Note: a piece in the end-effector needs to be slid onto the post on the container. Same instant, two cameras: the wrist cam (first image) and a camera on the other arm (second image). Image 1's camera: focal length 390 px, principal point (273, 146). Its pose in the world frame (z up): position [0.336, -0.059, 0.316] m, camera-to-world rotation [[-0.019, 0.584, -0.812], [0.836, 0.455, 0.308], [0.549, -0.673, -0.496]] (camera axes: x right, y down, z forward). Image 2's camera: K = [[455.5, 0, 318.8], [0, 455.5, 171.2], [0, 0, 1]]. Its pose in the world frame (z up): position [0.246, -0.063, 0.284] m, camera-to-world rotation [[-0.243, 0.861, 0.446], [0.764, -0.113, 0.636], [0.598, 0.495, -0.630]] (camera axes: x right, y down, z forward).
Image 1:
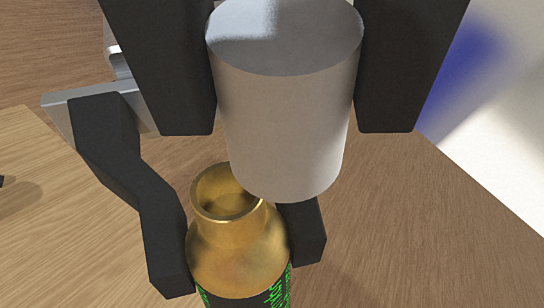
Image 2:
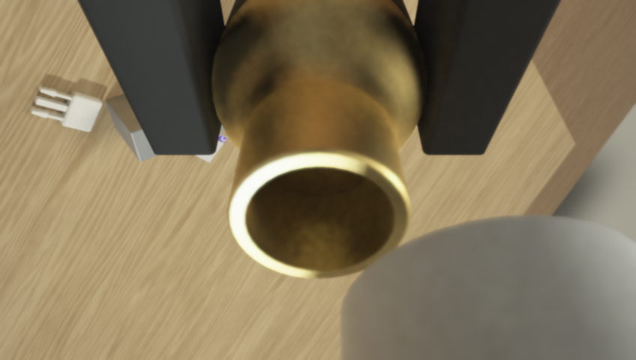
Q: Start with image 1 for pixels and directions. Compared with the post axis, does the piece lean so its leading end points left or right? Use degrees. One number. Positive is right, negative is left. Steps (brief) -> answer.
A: Leading end at (285, 155)
30 mm back along its center line: (283, 36)
If it were straight, that would be at (283, 30)
The difference has a component of 1.3 px left
At about 6.39 px/mm, that's 1.3 / 6.39 = 0.2 mm
Its tail end leans asin(0.2 / 30) = 0° that way
=> 0
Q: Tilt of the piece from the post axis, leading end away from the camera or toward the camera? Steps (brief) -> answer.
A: If it were straight, the piece would be seen about 41° from end-on
It's seen about 38° from end-on
Its tail end leans 41 - 38 = 3° toward the camera, so its leading end points away from the camera
=> Away
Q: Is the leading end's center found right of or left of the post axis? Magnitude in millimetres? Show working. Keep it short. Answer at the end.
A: Leading end at (285, 155), post at (226, 189)
Gap along the axis ≈ 8.7 mm
Pushed straight on, it lands at (285, 180)
Its miss has a component of 59.6 px right
Scale that way ≈ 4.37 px/mm
Offset = 59.6 / 4.37 = 13.6 mm
=> Right, 13.6 mm
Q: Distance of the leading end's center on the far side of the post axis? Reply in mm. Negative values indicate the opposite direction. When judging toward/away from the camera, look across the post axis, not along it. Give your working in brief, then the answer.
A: Image 1: leading end at (285, 155), post at (226, 189)
Image 2: leading end at (487, 311), post at (319, 224)
Let g be the gap along the axis, d the offset away from image 1's camera, and s the offset to the right in image 1
s ≈ 13.6 mm
In image 1 it looks 4.3 mm out along the axis: 0.6 g + 0.79 d - 0.1 s = 4.3
In image 2 it looks 7.0 mm out along the axis: 0.72 g - 0.68 d + 0.09 s = 7.0
Solving: g = 8.6 mm, d = 0.6 mm
=> 0.6
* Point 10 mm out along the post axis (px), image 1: (221, 160)
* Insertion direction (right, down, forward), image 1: [0.03, 0.67, 0.74]
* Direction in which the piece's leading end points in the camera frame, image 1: [0.03, 0.64, 0.77]
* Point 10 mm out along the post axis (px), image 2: (319, 318)
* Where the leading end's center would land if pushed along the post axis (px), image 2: (461, 232)
